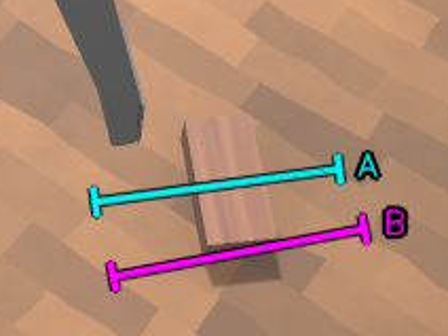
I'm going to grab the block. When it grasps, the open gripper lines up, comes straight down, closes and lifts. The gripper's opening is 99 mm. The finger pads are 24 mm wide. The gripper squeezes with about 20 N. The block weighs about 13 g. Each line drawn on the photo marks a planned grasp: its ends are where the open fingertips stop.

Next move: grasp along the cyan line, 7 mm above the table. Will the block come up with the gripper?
Yes
